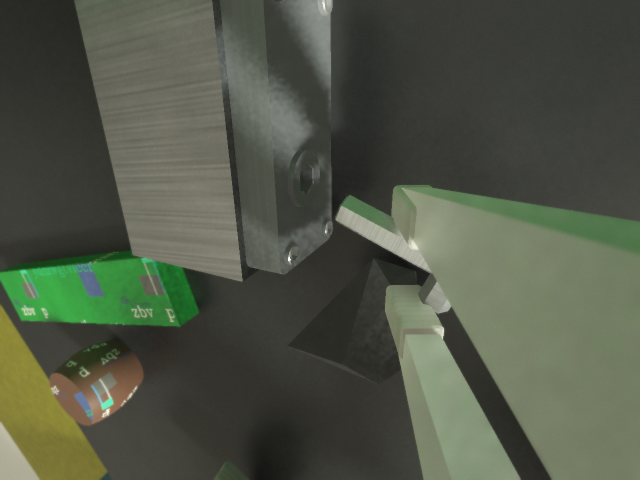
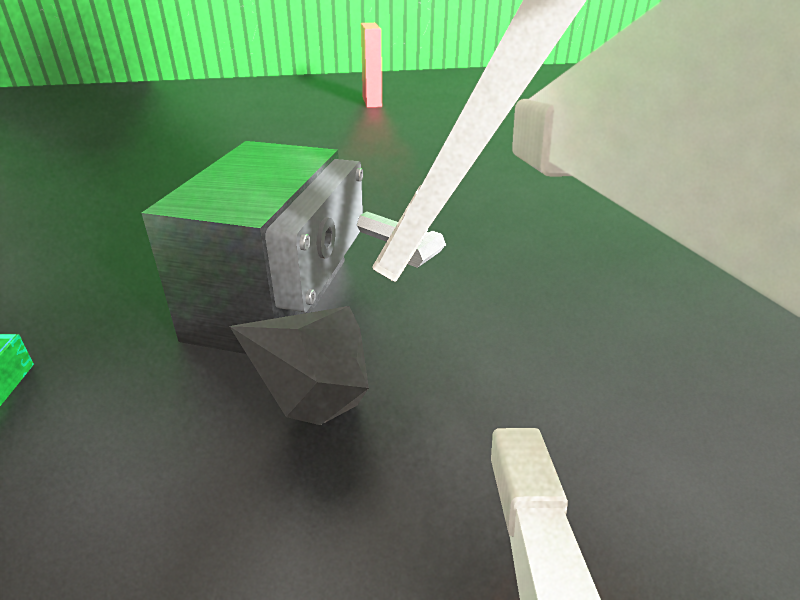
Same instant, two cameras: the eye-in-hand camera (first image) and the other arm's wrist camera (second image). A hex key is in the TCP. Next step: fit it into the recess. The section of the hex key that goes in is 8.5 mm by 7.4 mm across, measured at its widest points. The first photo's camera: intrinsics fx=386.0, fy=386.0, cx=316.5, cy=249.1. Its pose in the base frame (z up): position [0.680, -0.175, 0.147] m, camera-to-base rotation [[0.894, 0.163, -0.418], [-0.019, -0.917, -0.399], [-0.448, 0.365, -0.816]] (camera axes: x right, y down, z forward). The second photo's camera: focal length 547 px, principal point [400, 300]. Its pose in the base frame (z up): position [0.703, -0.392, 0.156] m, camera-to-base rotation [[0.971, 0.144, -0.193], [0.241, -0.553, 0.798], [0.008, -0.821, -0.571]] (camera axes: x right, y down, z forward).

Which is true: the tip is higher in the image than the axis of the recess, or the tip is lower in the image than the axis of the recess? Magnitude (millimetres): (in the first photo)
lower, 7 mm
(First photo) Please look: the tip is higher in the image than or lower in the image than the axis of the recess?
lower
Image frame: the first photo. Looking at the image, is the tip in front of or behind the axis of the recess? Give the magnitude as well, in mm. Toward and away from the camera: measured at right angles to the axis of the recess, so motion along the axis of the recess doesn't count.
in front, 10 mm
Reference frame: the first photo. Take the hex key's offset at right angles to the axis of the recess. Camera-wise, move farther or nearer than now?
Farther
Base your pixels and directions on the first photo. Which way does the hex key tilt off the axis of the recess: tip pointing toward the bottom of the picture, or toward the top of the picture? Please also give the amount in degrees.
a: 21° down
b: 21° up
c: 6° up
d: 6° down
b
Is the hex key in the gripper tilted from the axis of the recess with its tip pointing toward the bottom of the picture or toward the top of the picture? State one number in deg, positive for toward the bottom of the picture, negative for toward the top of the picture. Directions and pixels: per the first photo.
-21
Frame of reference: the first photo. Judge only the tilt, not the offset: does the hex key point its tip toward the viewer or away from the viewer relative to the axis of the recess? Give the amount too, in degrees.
toward, 7°
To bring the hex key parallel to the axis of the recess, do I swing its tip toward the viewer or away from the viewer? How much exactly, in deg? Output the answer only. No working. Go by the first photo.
away, 7°
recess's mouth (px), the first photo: [307, 178]
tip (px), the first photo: [342, 208]
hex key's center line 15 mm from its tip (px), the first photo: [392, 235]
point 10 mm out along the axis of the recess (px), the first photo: [337, 181]
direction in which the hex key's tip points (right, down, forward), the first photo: [-0.84, -0.49, 0.23]
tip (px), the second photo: [362, 221]
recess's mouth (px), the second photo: [328, 238]
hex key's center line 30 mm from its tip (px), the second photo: [425, 243]
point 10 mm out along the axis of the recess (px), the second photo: [351, 241]
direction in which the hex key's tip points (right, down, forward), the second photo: [-0.81, -0.34, 0.47]
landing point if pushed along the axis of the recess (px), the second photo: [323, 216]
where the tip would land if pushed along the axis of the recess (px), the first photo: [287, 201]
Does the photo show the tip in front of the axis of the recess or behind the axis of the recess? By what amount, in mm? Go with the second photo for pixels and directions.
in front, 9 mm
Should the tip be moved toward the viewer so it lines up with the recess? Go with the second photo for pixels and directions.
no
